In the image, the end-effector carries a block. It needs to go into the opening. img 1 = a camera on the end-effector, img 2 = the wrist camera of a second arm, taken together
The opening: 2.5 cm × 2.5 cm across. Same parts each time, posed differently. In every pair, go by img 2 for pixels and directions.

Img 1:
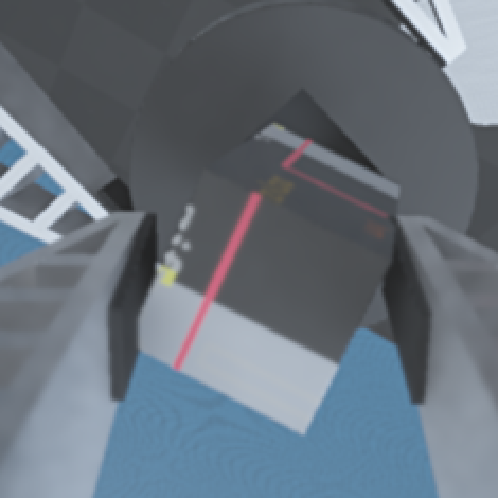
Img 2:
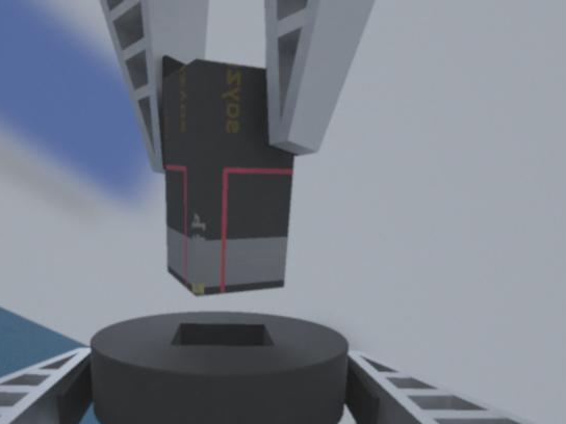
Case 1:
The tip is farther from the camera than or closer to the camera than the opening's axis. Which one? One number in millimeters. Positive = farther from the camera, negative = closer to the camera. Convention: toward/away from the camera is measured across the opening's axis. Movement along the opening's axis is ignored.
2.5
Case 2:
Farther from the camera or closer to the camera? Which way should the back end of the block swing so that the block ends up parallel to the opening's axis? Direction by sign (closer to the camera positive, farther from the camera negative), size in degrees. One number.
-10
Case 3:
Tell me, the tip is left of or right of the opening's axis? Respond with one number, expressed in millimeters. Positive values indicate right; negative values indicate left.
-0.1
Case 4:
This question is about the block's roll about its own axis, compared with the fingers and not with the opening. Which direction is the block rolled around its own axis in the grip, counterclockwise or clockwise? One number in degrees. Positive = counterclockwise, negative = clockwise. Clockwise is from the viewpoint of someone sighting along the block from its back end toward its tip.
-24

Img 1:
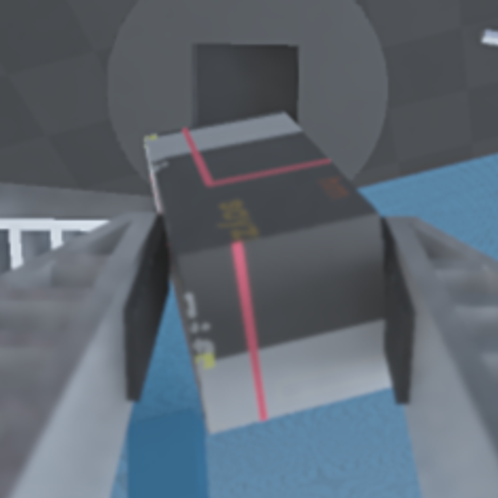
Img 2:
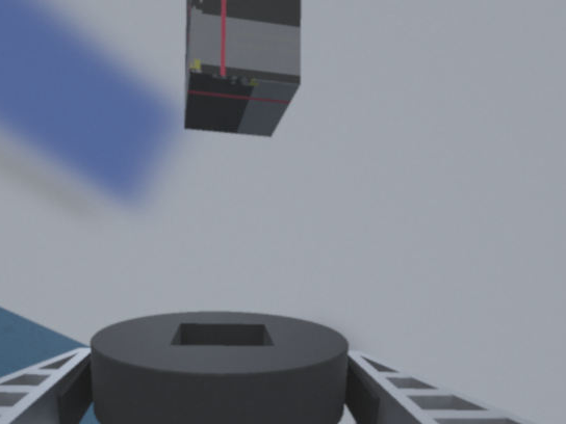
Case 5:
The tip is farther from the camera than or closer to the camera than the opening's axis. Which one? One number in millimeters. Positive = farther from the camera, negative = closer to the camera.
-1.4
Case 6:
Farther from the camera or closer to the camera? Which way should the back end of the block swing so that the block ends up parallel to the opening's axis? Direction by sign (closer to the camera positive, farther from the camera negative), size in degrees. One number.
13
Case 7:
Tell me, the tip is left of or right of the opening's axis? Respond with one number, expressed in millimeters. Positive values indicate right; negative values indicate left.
2.7
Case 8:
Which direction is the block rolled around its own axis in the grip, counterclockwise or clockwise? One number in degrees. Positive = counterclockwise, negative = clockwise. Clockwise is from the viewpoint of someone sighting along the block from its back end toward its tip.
8

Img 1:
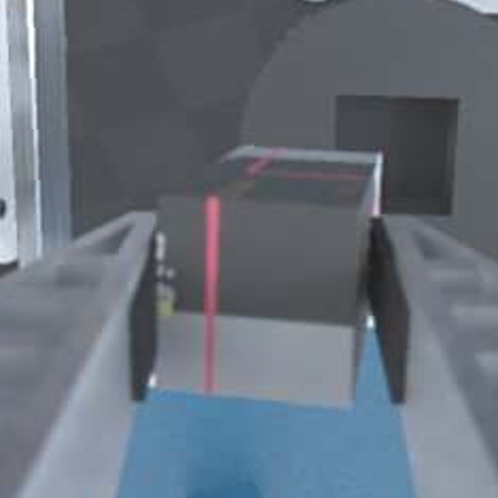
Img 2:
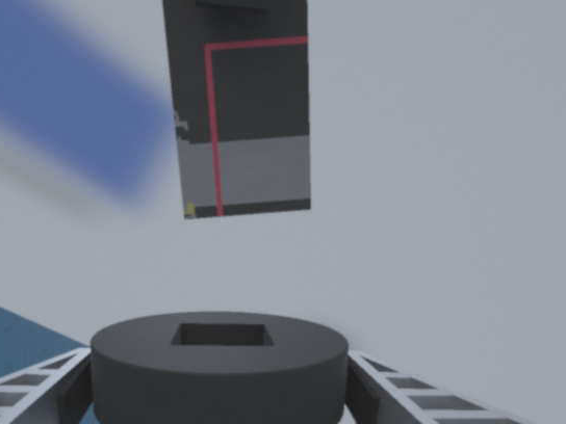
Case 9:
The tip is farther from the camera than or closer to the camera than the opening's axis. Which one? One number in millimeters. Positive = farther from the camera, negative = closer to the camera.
-16.1
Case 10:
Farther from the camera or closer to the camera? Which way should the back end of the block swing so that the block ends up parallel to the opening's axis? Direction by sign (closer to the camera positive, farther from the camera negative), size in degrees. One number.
-6
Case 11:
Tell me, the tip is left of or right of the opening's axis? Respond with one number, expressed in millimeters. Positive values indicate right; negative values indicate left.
4.7
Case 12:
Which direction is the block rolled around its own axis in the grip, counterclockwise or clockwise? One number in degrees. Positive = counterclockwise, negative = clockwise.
-1
